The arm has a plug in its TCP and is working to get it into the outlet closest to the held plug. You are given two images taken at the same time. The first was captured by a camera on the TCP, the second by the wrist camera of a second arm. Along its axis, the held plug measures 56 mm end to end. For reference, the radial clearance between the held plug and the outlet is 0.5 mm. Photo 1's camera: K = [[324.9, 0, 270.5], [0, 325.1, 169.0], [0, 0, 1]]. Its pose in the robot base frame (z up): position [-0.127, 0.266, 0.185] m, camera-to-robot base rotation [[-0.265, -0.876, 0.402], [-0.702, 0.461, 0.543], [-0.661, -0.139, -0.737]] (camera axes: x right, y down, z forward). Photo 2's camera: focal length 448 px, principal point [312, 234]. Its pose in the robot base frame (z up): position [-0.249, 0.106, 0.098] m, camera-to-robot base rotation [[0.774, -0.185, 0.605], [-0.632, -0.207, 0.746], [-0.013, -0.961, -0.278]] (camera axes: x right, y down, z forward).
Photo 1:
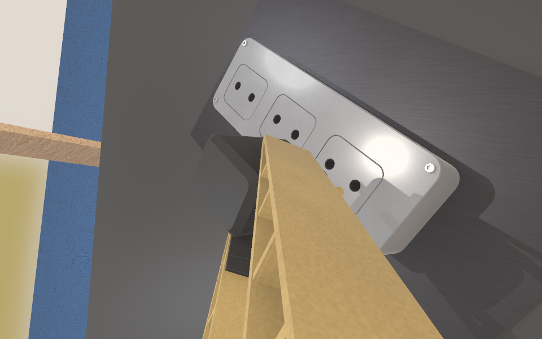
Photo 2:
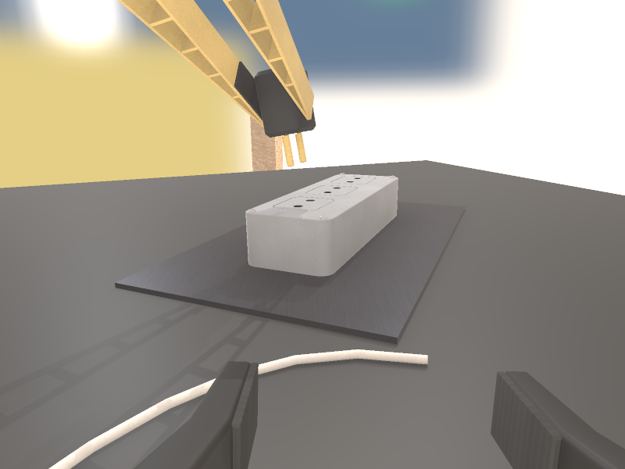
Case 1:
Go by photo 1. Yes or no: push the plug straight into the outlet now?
No. Swing the plug's tail end 9° up in the image and 3° towards the camera, pivoting on its tip. Move the plug 3.9 mm up in the image and 7.8 mm away from the camera. Then push it straight in.
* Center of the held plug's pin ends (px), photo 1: [324, 179]
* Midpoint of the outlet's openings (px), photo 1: [341, 174]
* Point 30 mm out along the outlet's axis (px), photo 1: [308, 166]
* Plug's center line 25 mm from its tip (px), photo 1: [285, 180]
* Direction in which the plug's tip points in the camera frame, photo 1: [0.73, -0.01, 0.69]
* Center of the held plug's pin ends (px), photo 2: [297, 164]
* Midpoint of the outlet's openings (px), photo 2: [304, 203]
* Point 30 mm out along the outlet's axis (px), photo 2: [303, 157]
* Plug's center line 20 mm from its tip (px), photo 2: [291, 131]
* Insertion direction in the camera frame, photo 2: [0.01, 0.96, 0.28]
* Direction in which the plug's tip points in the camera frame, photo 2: [0.17, 0.96, 0.22]
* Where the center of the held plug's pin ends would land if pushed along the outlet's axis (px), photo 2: [298, 205]
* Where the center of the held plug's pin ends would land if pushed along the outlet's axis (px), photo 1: [353, 185]
